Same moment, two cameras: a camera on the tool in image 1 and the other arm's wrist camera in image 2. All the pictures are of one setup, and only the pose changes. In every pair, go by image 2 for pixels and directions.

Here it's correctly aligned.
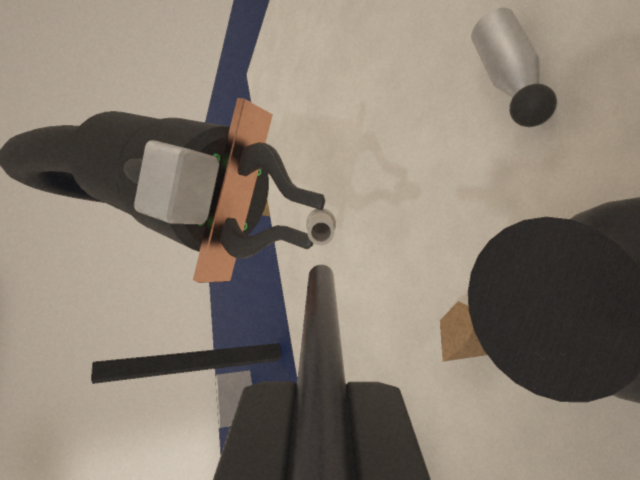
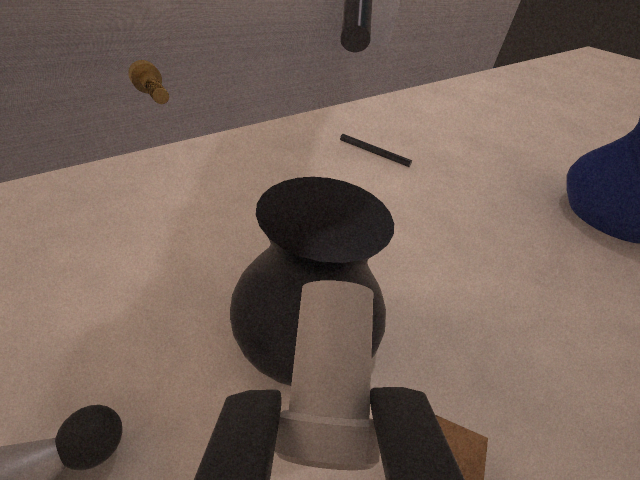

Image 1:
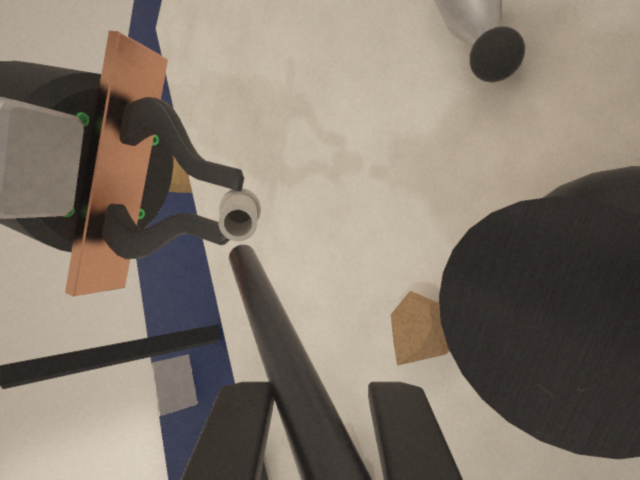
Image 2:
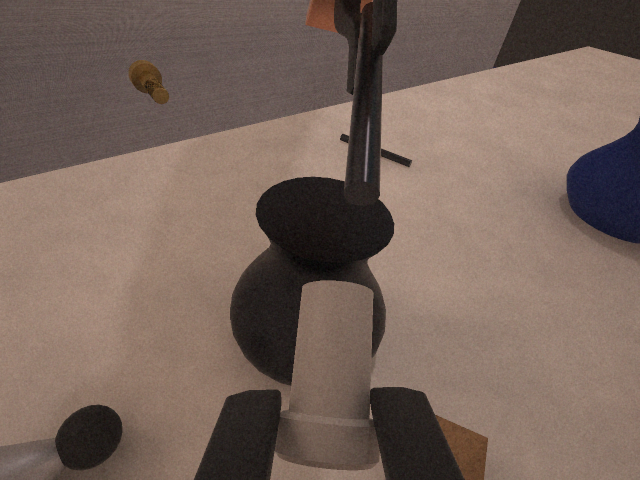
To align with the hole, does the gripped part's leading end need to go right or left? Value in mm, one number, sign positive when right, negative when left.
-3

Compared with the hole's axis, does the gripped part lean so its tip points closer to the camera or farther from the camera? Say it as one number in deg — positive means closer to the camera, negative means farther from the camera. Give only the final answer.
11

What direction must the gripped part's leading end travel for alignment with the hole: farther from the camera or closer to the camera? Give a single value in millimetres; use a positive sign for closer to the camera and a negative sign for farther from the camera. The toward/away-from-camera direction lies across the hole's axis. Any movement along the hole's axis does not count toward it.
3

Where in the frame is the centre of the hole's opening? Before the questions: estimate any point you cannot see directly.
[337, 291]

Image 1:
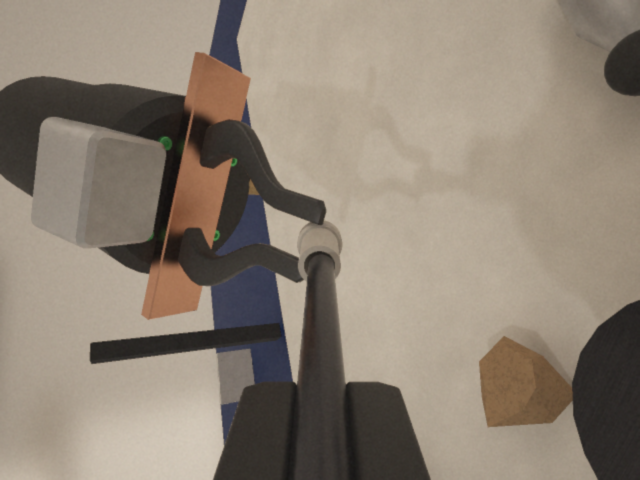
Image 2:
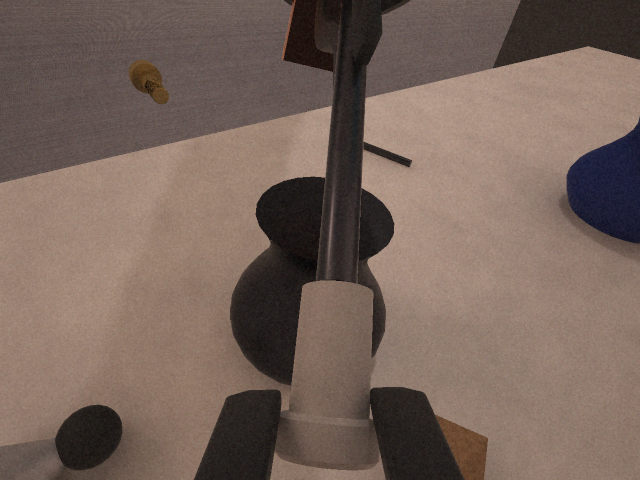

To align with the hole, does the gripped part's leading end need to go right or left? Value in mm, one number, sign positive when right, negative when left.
0

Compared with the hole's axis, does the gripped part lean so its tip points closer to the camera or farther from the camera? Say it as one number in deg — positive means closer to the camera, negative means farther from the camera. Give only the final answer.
0

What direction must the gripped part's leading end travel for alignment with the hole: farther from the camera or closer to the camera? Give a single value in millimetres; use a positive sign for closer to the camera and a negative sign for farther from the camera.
0

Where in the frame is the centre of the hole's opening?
[337, 291]

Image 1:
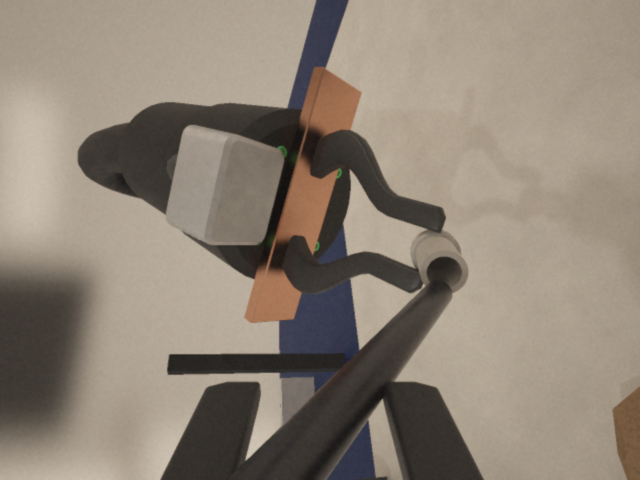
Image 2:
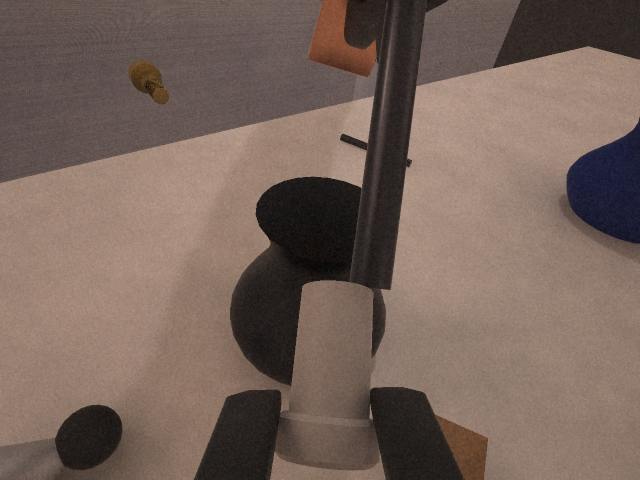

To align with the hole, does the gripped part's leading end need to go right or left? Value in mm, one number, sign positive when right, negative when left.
-5

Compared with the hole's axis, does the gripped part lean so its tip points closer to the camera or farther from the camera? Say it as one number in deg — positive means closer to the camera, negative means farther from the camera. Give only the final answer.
-19

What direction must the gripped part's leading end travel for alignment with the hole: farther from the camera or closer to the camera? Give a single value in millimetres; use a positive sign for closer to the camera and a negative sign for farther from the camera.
1

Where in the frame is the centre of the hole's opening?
[337, 291]

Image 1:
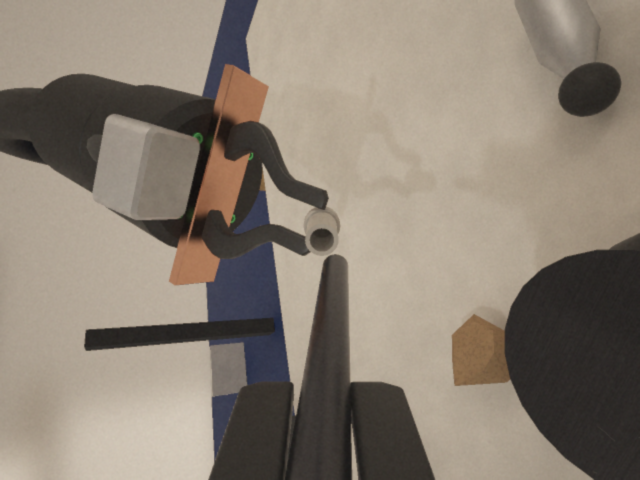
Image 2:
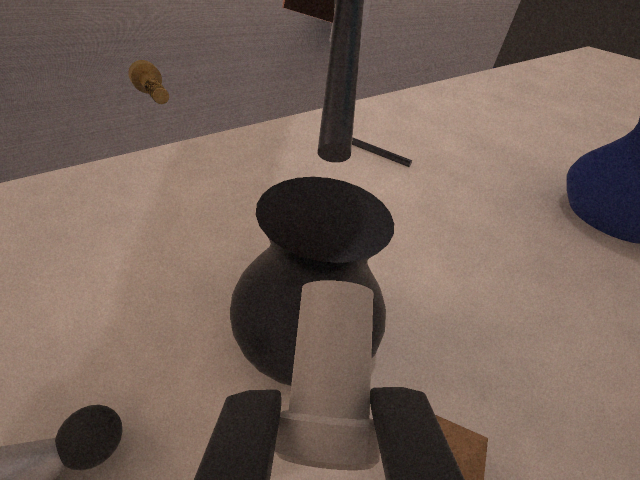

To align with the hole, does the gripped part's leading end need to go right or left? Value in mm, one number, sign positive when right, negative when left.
3

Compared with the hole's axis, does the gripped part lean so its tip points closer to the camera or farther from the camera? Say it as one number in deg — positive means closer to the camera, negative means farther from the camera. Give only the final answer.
-4

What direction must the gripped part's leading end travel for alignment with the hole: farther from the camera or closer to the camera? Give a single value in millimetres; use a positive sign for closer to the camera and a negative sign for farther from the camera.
3

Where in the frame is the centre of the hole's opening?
[337, 291]

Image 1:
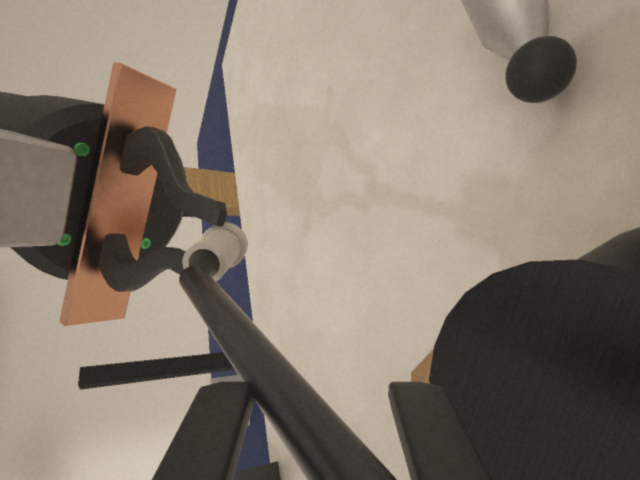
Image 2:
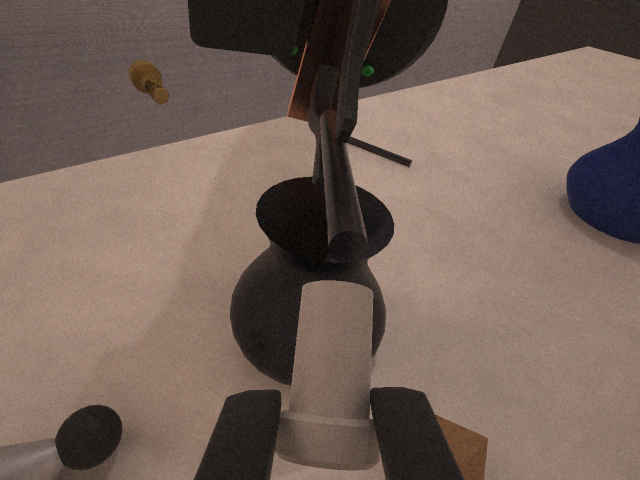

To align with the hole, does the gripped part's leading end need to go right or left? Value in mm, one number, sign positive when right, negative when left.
-1

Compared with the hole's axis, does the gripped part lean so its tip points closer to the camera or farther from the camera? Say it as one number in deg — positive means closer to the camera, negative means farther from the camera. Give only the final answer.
32

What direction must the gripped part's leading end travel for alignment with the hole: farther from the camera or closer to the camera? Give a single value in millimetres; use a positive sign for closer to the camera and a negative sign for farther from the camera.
0

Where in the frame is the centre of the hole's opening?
[337, 291]
